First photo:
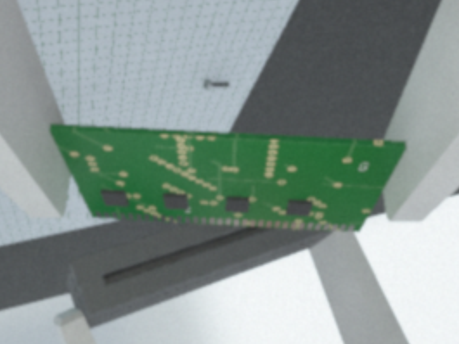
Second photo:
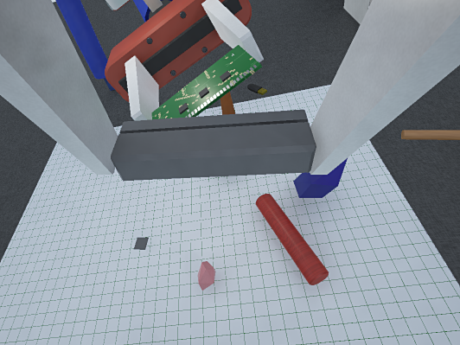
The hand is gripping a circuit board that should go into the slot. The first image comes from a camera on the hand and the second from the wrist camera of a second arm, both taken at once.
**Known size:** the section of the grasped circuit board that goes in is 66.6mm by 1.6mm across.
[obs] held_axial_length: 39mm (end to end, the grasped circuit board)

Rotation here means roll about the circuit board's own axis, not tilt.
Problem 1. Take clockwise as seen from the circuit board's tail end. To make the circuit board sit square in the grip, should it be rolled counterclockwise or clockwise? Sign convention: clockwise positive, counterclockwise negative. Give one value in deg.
-3
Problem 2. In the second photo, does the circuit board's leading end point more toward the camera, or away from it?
toward
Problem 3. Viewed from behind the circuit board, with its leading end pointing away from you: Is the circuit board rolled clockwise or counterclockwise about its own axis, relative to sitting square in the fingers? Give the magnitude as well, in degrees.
clockwise, 3 degrees
